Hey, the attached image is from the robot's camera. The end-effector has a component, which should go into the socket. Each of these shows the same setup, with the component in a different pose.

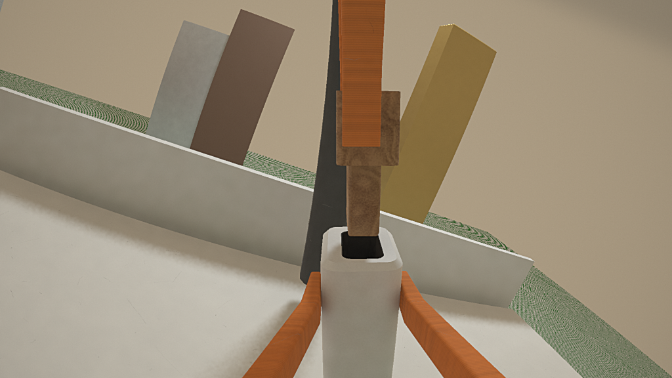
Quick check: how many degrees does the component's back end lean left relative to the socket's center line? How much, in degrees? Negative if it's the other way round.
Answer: 0

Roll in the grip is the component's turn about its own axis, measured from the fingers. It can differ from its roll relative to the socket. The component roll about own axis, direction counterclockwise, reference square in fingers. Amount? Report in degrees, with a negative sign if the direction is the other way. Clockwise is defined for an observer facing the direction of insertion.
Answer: 0

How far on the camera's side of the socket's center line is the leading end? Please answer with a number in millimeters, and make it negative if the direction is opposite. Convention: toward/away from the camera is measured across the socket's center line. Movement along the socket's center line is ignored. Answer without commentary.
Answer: 0.0

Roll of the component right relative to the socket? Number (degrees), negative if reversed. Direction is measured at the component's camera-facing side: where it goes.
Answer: 0

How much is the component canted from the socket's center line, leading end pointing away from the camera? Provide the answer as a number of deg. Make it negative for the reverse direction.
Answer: 0

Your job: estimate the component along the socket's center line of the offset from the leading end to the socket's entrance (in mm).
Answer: 7.2 mm

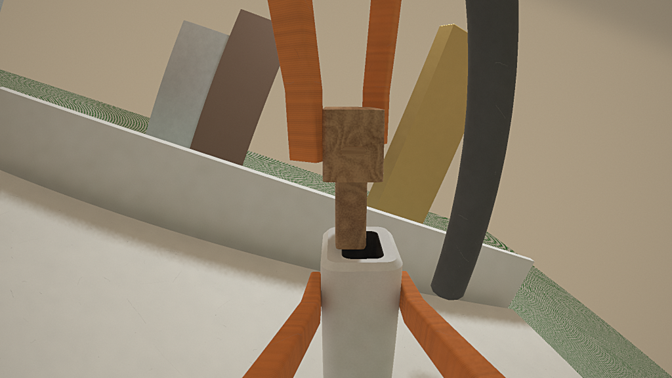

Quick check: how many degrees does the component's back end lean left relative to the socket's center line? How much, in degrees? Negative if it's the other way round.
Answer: 0

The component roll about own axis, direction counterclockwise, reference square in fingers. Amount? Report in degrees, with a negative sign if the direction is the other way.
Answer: 31

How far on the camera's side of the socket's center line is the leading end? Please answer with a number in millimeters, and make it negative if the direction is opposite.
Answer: -1.6

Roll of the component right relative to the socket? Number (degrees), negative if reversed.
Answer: 0

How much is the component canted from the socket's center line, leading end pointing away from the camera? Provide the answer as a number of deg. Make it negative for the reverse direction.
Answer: -1

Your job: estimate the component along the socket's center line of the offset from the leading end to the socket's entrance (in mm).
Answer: 1.5 mm

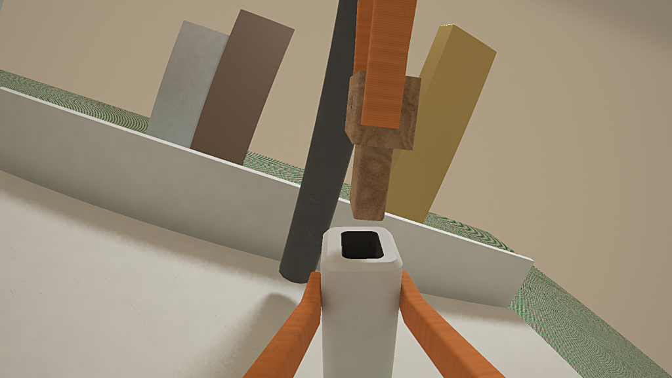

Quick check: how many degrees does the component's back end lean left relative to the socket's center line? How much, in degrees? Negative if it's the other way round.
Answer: -6

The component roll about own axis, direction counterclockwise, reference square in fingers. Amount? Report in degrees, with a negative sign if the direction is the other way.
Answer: 0

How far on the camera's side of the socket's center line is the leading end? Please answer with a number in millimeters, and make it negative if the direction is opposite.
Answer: -1.4

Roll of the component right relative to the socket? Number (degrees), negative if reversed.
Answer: 2

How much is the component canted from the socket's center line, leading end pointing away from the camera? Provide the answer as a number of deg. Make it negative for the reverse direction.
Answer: -1

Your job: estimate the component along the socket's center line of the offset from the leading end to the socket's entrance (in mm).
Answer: 12.3 mm

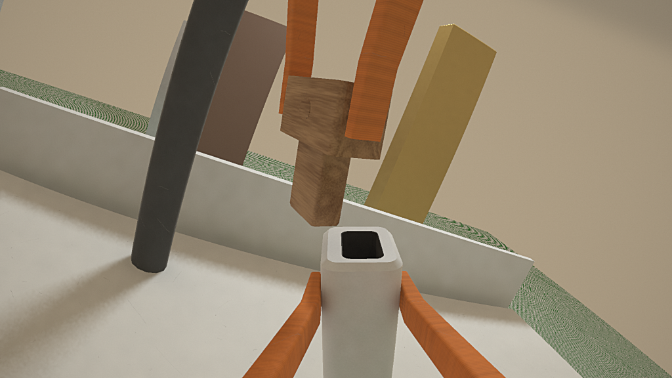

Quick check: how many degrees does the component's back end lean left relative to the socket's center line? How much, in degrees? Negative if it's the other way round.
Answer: -10

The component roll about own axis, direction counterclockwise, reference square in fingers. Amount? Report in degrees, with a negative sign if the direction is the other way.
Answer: -3

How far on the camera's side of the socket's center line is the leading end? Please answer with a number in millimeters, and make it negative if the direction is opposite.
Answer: 0.0

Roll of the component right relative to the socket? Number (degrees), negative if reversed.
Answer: 27

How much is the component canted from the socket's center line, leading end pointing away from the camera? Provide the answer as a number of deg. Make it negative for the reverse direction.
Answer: 0

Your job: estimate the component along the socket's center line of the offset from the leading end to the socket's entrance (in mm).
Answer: 11.2 mm

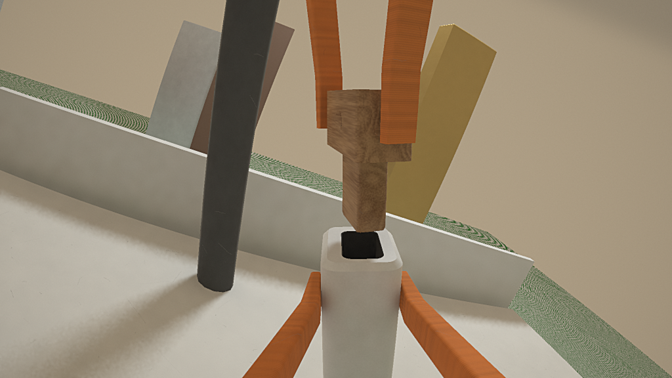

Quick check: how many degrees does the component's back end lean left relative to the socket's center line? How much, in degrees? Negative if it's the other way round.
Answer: 0

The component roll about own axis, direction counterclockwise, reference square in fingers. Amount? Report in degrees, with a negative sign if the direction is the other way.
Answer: -11

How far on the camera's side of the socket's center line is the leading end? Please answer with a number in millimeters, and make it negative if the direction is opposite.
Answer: -3.1

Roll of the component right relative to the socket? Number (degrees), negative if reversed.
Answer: 13

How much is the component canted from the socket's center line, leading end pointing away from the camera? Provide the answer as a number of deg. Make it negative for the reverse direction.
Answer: 0

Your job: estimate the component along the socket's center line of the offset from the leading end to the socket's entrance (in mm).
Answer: 7.6 mm
